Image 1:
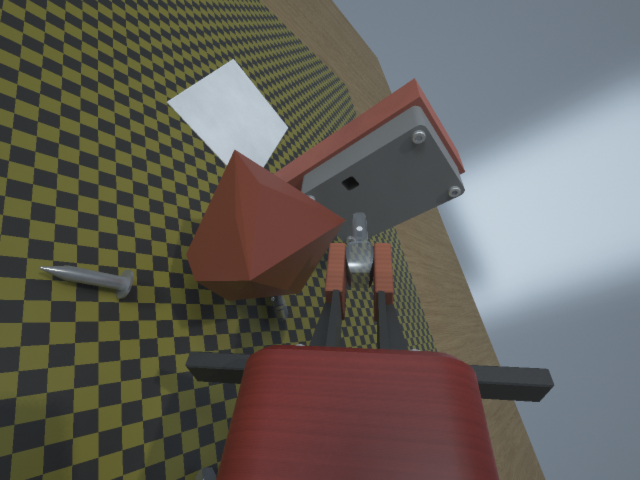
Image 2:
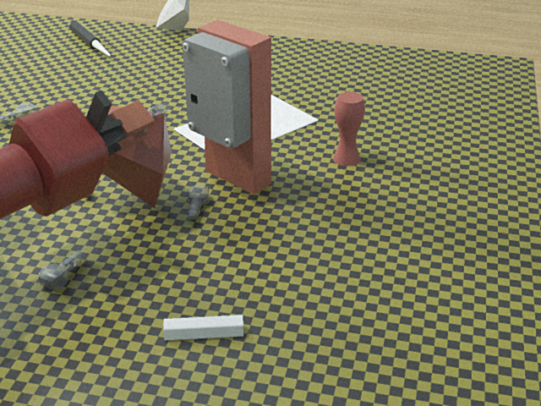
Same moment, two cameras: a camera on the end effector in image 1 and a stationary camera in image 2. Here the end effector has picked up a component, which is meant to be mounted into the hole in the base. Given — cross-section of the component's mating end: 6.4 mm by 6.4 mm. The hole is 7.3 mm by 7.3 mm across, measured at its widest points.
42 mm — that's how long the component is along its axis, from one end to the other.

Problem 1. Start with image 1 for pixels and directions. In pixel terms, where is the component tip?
[359, 214]
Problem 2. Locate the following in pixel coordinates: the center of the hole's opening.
[350, 183]
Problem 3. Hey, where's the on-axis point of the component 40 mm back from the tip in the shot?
[359, 277]
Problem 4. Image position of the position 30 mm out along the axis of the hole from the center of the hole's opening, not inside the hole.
[349, 219]
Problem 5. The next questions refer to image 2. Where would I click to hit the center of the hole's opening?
[194, 99]
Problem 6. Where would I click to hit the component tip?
[169, 106]
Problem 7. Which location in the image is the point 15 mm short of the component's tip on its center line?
[155, 112]
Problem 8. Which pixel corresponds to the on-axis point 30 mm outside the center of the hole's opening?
[167, 111]
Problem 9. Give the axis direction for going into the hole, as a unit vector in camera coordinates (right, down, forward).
[0.65, -0.43, 0.63]
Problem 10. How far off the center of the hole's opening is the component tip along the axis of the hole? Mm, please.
29 mm
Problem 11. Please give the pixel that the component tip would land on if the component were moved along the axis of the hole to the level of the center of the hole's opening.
[194, 93]
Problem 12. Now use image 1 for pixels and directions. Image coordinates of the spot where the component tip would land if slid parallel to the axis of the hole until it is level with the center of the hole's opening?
[358, 180]
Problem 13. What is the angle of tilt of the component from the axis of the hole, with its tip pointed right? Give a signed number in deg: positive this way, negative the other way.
0
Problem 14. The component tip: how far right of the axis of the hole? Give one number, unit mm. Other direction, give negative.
5
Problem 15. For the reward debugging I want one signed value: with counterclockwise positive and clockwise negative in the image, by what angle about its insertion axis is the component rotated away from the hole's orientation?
-34°
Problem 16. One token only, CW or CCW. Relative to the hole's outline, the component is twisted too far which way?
CW
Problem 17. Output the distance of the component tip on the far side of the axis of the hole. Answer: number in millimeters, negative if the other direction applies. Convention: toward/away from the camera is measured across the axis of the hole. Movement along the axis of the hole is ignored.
-2
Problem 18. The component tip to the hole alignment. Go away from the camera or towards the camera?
away
